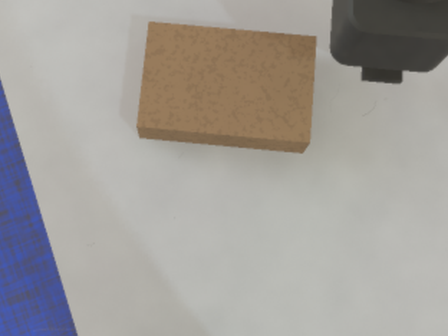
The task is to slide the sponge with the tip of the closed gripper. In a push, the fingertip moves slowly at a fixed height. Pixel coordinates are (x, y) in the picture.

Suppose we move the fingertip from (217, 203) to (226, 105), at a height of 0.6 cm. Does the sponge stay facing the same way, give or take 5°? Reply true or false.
true
